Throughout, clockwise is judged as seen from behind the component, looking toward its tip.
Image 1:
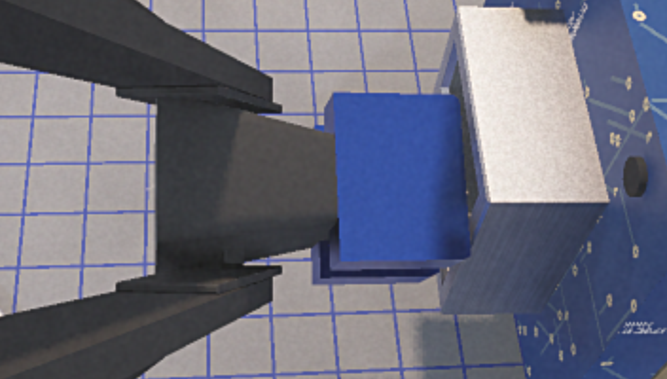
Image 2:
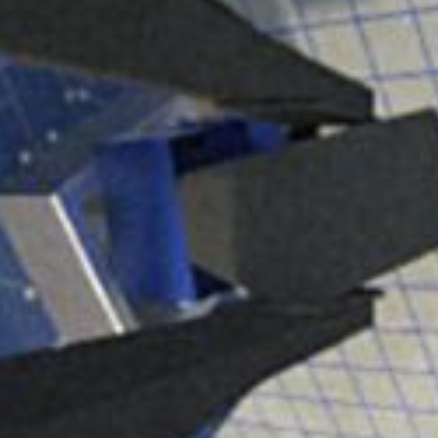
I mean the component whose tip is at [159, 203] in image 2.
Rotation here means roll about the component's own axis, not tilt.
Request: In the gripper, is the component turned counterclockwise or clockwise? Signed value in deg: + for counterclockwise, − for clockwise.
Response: 13
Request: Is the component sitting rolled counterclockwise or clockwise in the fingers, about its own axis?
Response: Counterclockwise
